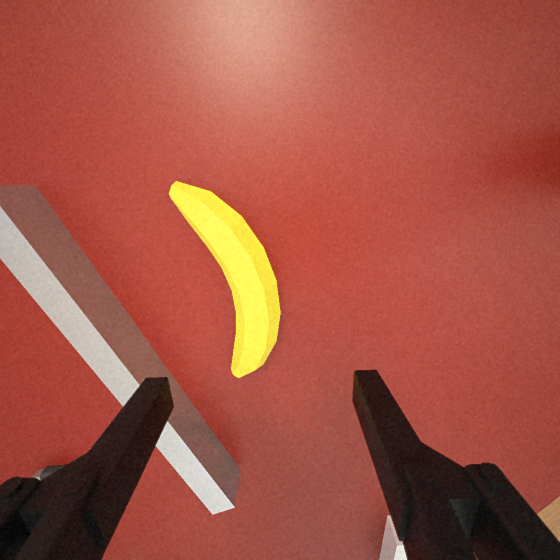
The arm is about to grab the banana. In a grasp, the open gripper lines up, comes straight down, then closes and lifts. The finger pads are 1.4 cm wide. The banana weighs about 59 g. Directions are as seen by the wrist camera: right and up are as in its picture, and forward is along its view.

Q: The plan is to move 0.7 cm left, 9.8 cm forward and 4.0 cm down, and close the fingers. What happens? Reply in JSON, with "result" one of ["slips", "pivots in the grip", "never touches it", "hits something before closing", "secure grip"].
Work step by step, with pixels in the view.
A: Open fingertips: (214, 393) and (308, 390)
Their height above the table: 1.5 cm
Way in: clear.
Between the pads: nothing. They close 0.9 cm short of it.
Answer: {"result": "never touches it"}

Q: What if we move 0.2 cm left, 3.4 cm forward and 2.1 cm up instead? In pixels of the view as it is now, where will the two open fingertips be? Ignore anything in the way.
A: (194, 323) and (331, 317)

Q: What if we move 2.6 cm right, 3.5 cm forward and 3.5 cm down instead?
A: (249, 434) and (386, 429)

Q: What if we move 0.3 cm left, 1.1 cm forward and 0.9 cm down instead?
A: (174, 403) and (338, 398)

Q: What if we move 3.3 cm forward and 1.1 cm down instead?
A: (197, 387) and (335, 383)

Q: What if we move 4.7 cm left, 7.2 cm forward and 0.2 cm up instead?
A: (141, 343) and (248, 339)

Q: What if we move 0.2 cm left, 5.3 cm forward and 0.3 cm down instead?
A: (204, 359) and (324, 355)
